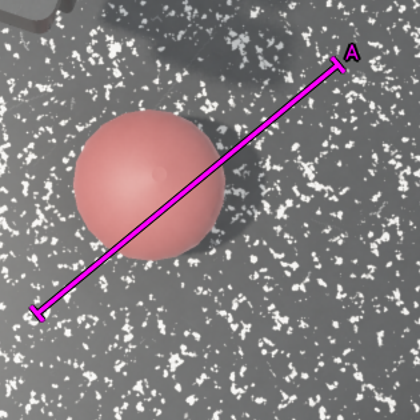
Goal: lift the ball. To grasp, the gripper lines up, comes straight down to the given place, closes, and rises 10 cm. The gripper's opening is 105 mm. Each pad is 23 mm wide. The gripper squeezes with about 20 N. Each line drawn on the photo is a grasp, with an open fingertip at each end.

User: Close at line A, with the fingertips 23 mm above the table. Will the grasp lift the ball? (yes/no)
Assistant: yes
